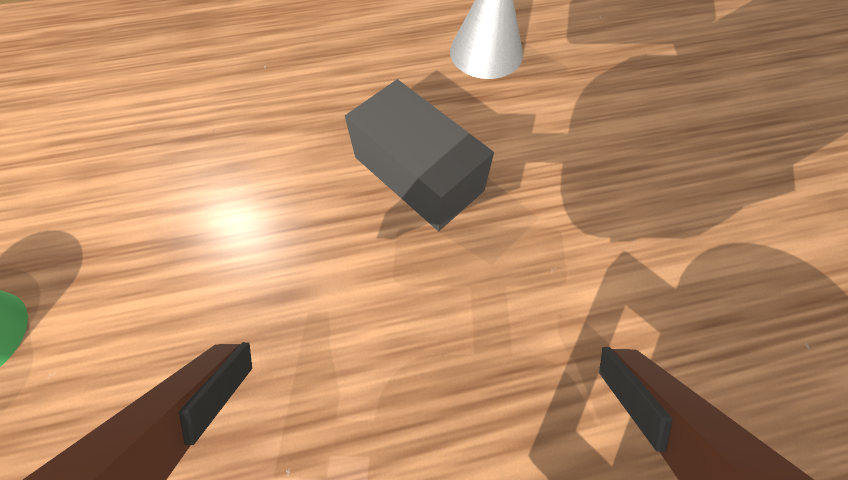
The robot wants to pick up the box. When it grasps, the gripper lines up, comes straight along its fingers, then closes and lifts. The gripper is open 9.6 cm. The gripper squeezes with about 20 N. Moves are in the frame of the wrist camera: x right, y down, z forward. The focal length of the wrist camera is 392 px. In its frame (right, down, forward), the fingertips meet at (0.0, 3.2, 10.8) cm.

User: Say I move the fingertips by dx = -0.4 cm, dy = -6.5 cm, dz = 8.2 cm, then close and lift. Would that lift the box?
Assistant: Yes

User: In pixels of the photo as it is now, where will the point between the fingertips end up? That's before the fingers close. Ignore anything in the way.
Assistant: (417, 172)

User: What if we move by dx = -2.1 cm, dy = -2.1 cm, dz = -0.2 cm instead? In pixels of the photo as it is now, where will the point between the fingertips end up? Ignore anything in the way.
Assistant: (347, 283)

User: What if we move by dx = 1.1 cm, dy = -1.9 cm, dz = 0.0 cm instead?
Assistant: (464, 289)

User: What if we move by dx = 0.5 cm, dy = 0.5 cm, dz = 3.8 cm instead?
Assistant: (437, 340)

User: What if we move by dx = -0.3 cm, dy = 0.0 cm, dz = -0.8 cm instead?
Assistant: (412, 366)

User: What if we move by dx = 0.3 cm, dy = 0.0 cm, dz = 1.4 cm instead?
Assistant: (434, 344)

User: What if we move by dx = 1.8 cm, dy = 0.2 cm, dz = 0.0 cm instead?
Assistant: (492, 365)

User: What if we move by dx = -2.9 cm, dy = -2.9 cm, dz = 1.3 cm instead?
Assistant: (330, 249)
